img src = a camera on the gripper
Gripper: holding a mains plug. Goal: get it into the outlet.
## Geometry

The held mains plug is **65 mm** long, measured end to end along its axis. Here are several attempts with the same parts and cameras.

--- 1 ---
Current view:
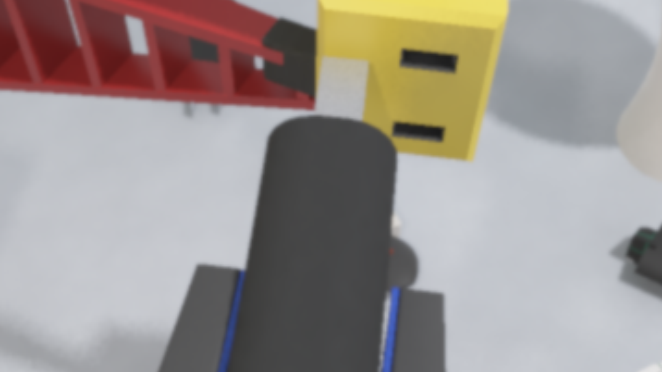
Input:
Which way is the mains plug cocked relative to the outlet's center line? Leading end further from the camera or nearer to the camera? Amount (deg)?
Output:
Nearer, 4.2 degrees
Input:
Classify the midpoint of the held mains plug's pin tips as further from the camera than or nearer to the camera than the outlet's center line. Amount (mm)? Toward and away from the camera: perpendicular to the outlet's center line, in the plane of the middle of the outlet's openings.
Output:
Further, 1.0 mm
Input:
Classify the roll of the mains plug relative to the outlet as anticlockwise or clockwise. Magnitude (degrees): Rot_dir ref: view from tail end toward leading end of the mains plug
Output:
0.0 degrees
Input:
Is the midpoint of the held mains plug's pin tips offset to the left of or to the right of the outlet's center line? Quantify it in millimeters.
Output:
Left, 11.3 mm

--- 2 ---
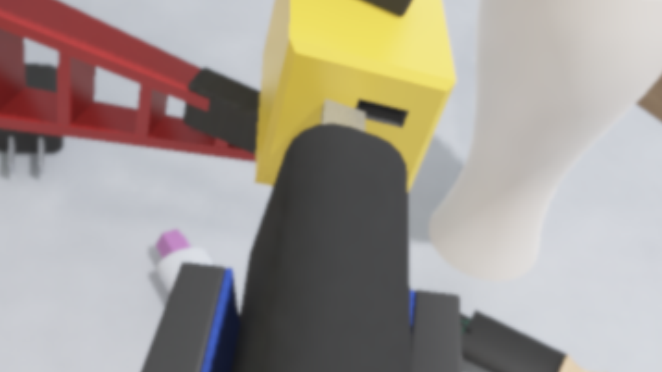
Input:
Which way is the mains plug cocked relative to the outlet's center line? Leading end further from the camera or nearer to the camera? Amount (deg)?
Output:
Further, 2.3 degrees
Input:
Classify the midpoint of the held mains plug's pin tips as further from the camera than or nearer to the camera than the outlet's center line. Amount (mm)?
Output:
Nearer, 1.5 mm
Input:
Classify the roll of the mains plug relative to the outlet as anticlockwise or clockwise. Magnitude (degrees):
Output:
Clockwise, 3.8 degrees
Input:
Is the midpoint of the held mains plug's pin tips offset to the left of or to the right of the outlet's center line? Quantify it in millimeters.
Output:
Left, 5.9 mm

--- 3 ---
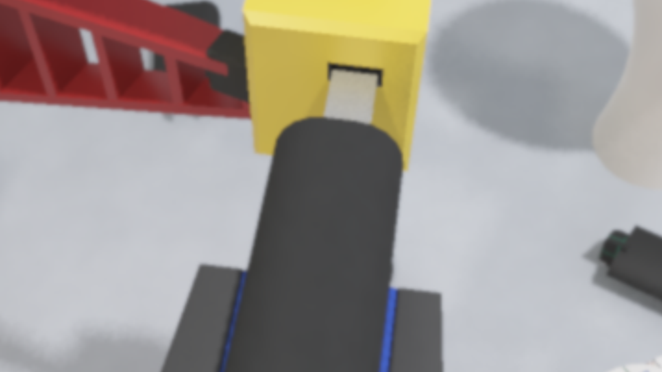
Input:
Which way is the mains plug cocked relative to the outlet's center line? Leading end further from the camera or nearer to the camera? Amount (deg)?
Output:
0.0 degrees
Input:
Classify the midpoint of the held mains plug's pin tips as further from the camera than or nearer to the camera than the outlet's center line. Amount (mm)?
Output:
0.0 mm
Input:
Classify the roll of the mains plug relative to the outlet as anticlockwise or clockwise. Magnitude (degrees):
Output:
0.0 degrees
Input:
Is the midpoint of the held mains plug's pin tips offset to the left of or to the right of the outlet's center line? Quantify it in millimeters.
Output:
0.0 mm

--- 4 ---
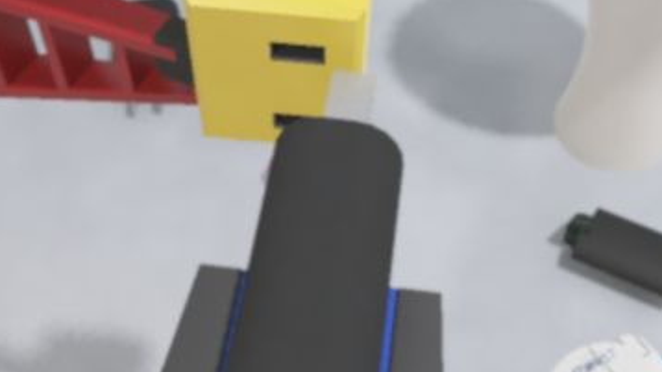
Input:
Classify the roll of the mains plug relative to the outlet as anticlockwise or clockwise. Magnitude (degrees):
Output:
Anticlockwise, 0.2 degrees
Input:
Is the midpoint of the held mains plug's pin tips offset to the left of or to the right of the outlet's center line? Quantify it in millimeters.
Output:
Right, 8.5 mm

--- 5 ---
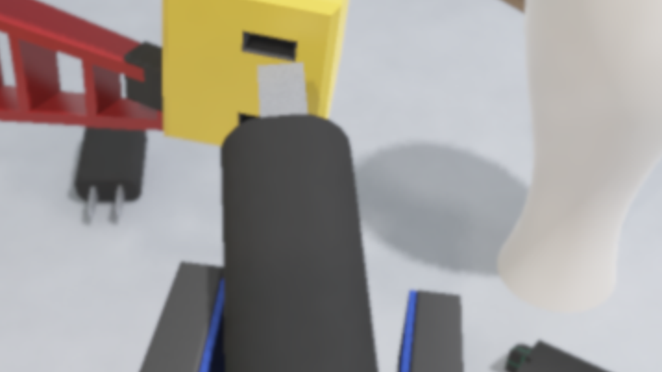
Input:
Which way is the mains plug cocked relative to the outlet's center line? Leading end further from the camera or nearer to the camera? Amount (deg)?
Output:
Nearer, 10.5 degrees
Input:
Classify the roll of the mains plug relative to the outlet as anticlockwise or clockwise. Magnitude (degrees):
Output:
Anticlockwise, 10.3 degrees
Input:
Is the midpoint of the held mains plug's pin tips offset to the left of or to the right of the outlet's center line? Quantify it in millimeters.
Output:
Right, 3.2 mm

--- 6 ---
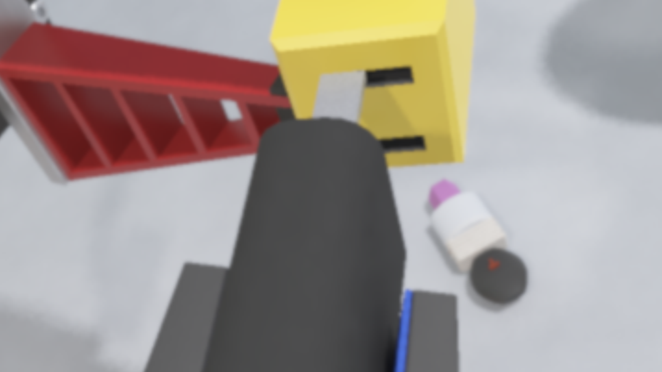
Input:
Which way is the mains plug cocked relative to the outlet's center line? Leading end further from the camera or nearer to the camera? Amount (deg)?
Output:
Nearer, 0.5 degrees
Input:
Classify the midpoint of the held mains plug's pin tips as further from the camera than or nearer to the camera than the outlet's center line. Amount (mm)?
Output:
Nearer, 1.3 mm
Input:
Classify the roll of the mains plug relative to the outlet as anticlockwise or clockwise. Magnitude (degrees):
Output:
Clockwise, 0.9 degrees
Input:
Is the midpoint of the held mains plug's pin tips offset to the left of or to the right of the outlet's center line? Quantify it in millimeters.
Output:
Left, 6.0 mm

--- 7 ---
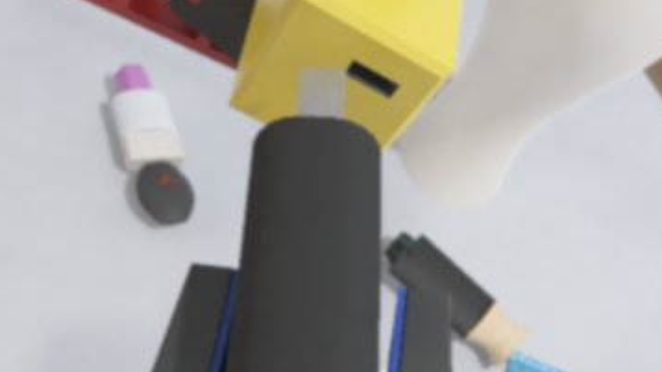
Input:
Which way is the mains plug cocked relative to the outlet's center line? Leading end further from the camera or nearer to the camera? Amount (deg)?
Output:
Further, 1.7 degrees
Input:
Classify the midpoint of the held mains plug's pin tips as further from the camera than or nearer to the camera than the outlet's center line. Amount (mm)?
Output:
Nearer, 1.5 mm
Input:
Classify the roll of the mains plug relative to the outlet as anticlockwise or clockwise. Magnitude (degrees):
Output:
Anticlockwise, 27.2 degrees
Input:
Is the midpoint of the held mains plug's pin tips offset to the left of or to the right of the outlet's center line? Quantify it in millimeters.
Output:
Left, 4.1 mm

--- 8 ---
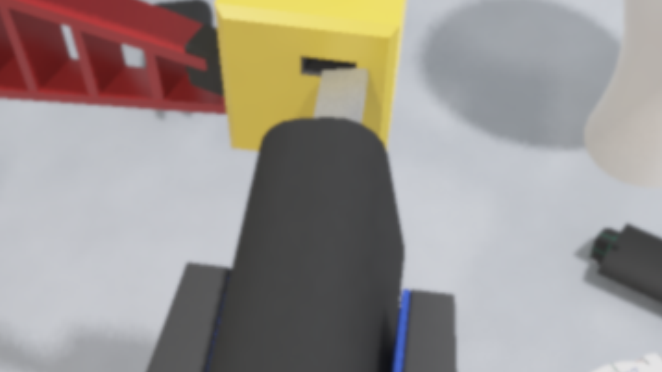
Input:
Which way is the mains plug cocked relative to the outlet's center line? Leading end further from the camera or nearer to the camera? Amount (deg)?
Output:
Nearer, 1.0 degrees
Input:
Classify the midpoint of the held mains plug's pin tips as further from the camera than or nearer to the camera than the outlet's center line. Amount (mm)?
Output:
Nearer, 0.6 mm
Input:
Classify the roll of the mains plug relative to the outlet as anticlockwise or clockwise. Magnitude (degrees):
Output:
Anticlockwise, 12.2 degrees
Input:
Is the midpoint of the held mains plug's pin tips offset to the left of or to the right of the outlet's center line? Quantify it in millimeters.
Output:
Right, 3.8 mm
